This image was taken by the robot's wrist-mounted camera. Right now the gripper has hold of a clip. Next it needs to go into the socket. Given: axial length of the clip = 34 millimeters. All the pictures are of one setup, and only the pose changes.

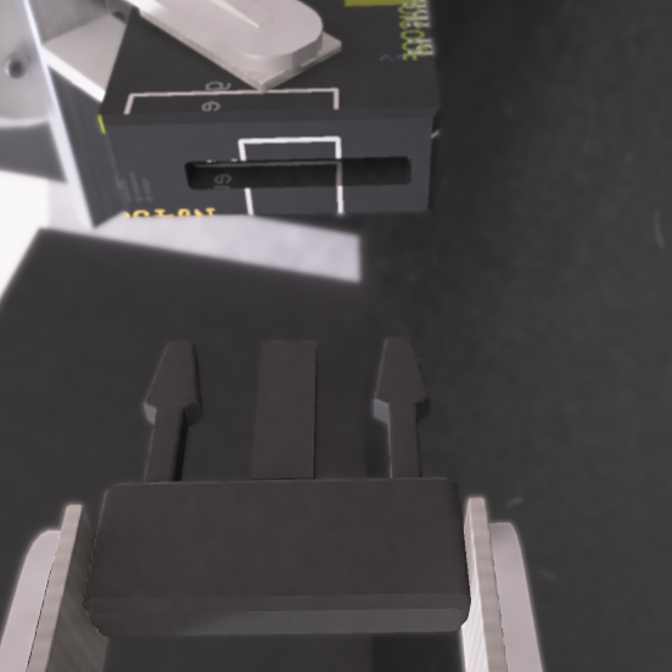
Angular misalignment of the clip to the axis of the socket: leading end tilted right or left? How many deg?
0°

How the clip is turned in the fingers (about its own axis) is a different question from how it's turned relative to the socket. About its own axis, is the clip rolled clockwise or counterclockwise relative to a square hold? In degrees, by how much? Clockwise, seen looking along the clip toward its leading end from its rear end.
0°

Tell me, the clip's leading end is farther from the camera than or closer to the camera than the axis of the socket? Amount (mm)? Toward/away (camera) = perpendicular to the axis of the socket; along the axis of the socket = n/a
0 mm

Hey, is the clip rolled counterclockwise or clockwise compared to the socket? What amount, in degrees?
0°
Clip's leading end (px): (290, 350)
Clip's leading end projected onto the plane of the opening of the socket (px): (299, 173)

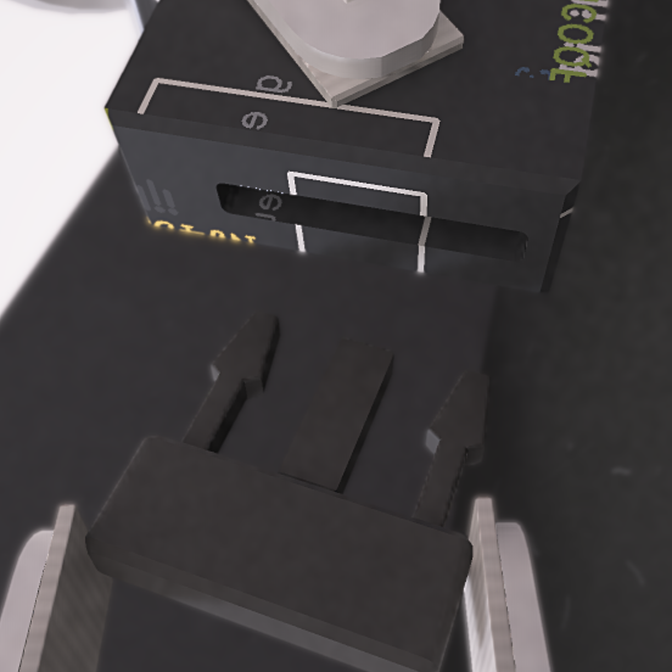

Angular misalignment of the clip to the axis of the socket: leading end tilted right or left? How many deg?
Right, 7°

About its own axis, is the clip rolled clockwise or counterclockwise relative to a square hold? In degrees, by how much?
Clockwise, 1°

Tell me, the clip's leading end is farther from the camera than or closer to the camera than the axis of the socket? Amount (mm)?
Farther, 15 mm

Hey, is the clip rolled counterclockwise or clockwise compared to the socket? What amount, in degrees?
0°
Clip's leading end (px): (369, 352)
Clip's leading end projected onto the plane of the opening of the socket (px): (381, 306)

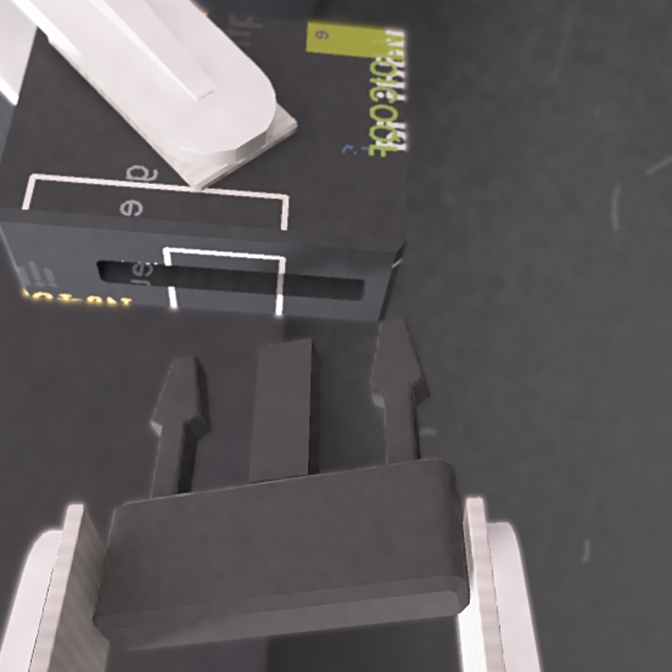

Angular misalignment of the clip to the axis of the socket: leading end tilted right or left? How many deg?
0°

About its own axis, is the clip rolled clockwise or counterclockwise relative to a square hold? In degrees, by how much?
Counterclockwise, 13°

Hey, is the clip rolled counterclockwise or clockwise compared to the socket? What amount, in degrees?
Counterclockwise, 20°
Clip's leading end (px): (290, 350)
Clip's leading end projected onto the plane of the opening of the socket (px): (294, 285)

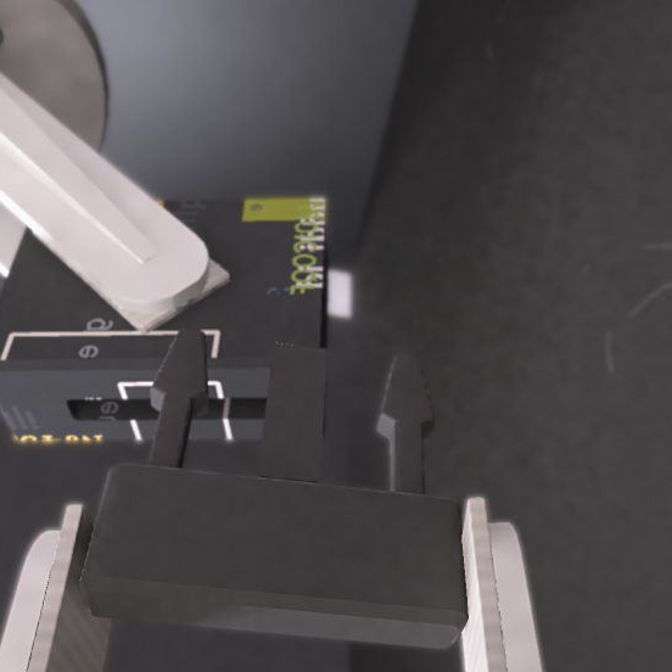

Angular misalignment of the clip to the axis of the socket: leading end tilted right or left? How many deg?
Right, 2°

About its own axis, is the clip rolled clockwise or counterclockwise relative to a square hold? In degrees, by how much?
Clockwise, 10°

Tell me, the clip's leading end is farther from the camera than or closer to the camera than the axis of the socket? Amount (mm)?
Closer, 23 mm

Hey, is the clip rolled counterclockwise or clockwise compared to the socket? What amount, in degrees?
Clockwise, 10°
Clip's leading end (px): (299, 354)
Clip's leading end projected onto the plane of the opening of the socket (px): (301, 309)

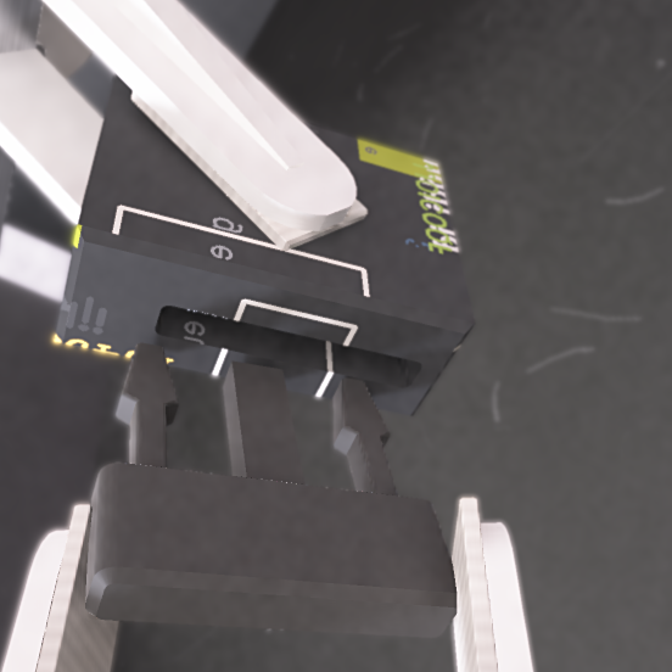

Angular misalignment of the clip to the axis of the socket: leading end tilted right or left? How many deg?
Left, 7°

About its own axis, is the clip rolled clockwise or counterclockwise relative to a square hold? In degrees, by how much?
Clockwise, 23°

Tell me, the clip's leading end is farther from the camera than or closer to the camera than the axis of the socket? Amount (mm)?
Farther, 3 mm

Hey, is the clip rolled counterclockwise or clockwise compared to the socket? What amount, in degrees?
Clockwise, 1°
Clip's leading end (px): (252, 375)
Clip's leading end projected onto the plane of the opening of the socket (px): (252, 366)

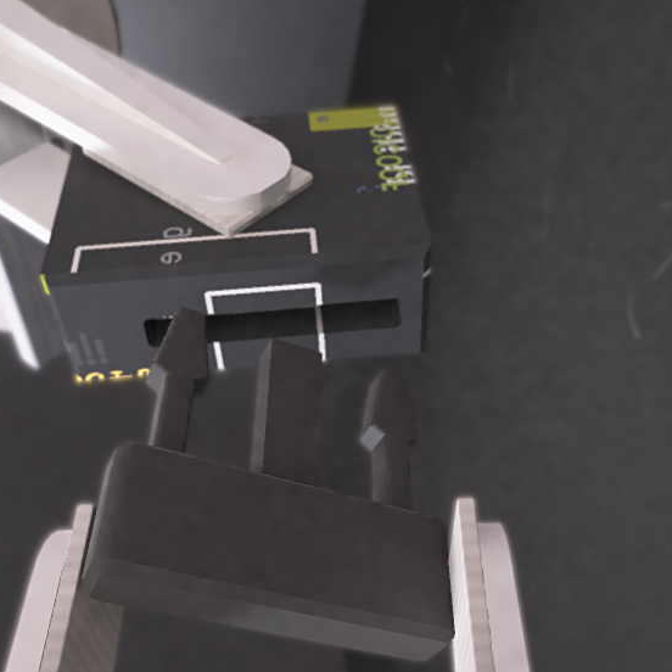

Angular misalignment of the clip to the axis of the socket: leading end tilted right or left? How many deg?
Right, 5°

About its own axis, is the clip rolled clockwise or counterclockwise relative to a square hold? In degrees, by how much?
Clockwise, 26°

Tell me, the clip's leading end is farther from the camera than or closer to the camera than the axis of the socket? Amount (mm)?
Closer, 2 mm

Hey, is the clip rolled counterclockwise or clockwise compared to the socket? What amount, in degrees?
Clockwise, 26°
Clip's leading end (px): (290, 353)
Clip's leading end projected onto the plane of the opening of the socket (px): (287, 309)
